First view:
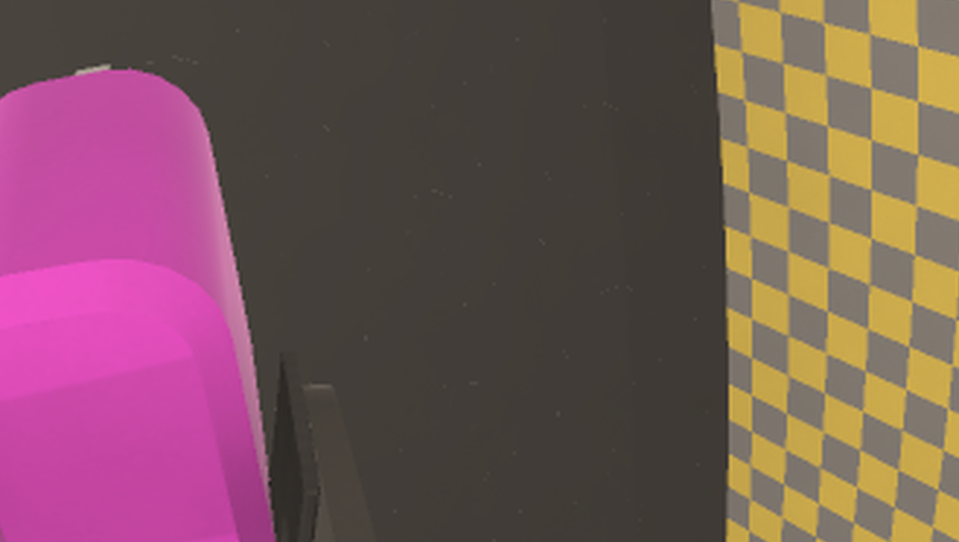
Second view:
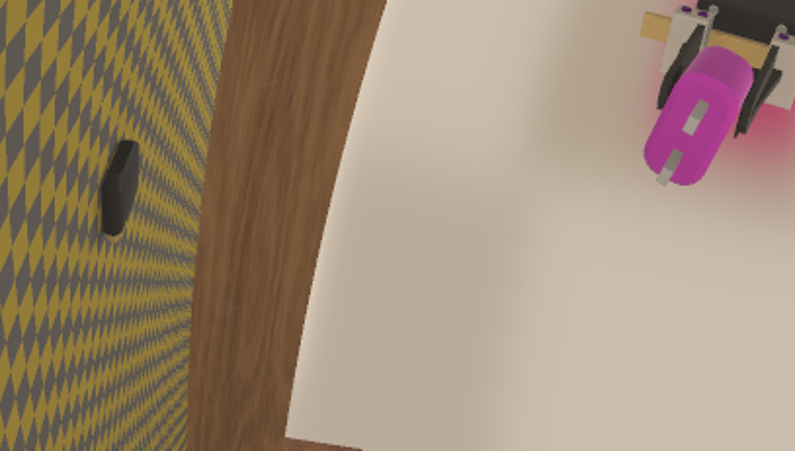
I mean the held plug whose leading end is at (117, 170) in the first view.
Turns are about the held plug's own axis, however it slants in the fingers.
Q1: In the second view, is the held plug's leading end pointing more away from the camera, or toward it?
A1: toward
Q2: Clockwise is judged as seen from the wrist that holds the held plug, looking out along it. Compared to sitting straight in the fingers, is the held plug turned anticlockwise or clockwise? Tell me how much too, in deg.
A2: 13 degrees anticlockwise
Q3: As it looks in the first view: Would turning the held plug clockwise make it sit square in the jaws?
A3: yes
